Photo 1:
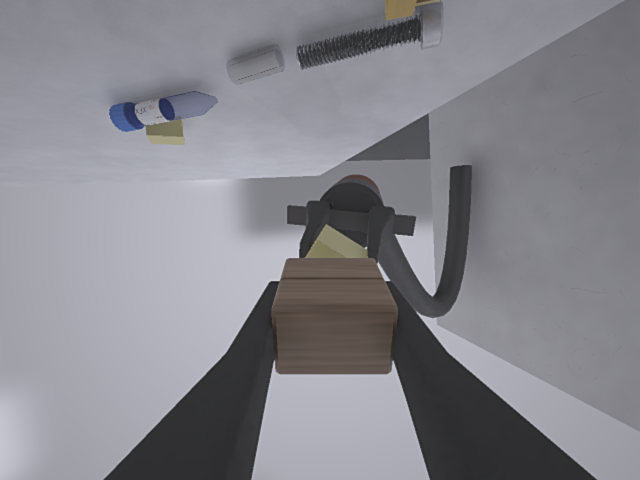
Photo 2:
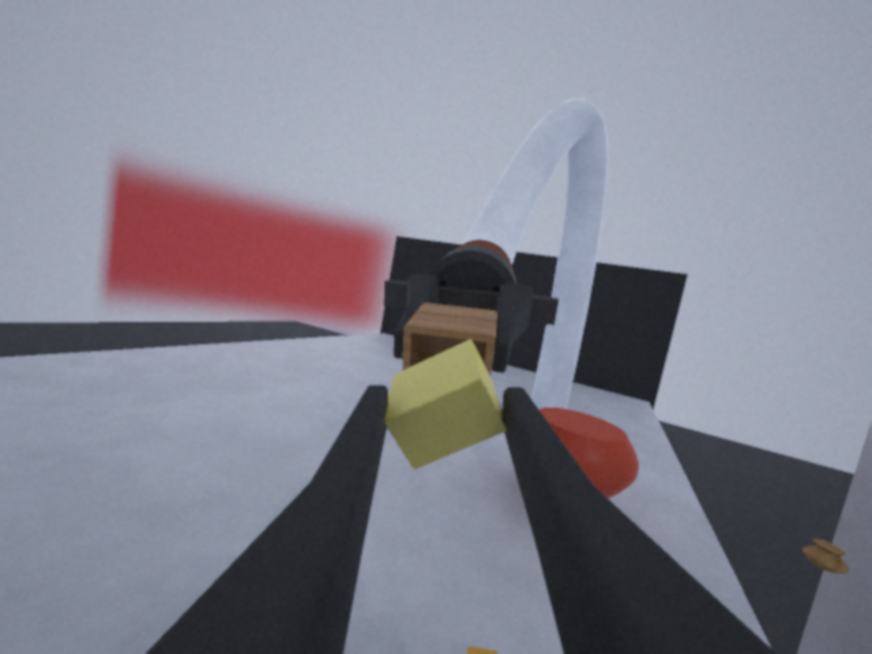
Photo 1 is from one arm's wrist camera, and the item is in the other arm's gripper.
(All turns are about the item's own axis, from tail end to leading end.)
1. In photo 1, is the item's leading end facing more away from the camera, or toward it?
toward
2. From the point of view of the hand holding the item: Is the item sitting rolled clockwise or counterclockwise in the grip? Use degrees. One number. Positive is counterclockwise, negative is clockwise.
28
